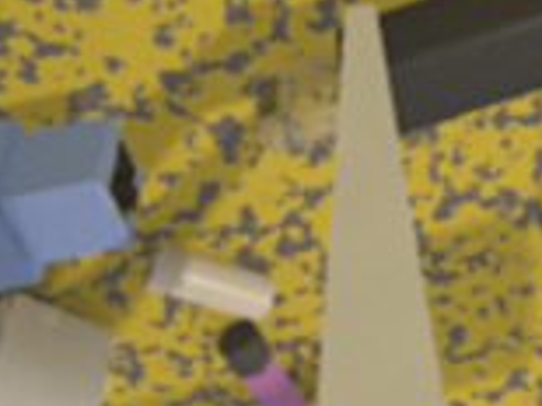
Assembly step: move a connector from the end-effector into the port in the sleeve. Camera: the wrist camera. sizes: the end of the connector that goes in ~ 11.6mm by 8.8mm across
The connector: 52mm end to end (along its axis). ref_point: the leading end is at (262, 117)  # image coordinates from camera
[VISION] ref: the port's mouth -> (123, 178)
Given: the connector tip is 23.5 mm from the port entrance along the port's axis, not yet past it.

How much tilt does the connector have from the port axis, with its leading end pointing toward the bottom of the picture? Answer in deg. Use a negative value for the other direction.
+6

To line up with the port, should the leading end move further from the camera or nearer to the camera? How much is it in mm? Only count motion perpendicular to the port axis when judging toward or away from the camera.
0.4 mm nearer

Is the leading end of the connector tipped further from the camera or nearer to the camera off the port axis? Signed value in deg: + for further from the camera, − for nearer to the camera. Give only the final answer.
+4

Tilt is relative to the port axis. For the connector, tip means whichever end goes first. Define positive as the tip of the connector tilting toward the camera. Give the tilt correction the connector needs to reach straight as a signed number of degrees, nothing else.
4
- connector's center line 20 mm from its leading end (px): (385, 75)
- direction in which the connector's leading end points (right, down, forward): [-0.93, 0.31, 0.20]
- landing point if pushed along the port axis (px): (117, 148)
